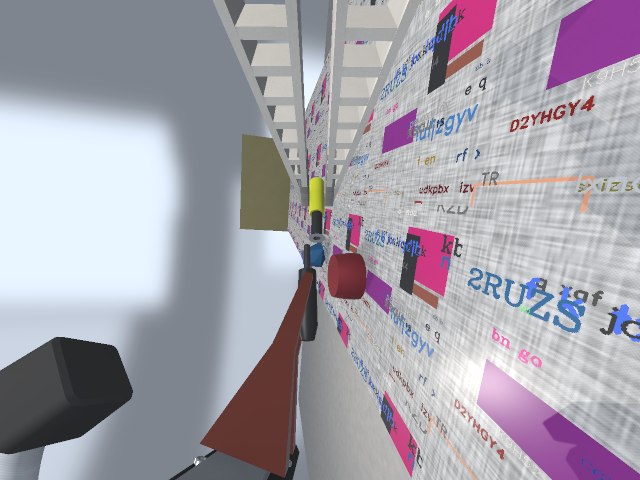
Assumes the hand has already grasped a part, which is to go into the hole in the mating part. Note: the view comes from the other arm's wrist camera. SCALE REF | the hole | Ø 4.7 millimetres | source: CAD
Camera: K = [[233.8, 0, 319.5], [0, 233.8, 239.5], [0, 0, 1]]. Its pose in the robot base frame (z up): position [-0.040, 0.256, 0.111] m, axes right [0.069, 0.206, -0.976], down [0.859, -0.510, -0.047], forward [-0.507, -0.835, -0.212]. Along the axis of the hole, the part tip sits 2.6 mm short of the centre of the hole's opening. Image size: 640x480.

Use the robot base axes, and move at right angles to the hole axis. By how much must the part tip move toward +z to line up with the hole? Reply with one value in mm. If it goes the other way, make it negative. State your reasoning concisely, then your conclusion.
Move to the right ≈ 6.2 mm, along [0.06, 0.17, -0.98]
Move away from the viewer ≈ -4.2 mm, along [0.01, -0.99, -0.17]
z: 6.2 × -0.98 + -4.2 × -0.17 = -5.4 mm
So: -5.4
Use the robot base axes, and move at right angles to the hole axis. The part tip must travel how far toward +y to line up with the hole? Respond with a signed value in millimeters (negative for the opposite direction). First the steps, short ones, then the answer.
Move to the right ≈ 6.2 mm, along [0.06, 0.17, -0.98]
Move away from the viewer ≈ -4.2 mm, along [0.01, -0.99, -0.17]
y: 6.2 × 0.17 + -4.2 × -0.99 = 5.2 mm
So: 5.2
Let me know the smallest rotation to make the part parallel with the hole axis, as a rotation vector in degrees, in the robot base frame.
[0, -2, 0]
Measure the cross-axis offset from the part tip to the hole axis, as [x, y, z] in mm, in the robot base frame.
[0.3, 5.2, -5.3]
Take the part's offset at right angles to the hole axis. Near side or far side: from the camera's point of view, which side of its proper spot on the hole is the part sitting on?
Far side
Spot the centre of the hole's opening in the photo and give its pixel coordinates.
(316, 238)
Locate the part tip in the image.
(307, 245)
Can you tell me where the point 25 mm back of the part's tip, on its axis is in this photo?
(307, 282)
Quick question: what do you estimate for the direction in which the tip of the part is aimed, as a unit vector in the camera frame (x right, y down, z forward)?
[-0.04, -0.85, 0.52]
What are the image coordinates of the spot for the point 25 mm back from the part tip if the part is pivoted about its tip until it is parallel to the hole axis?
(306, 282)
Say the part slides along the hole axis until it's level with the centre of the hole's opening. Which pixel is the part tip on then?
(307, 241)
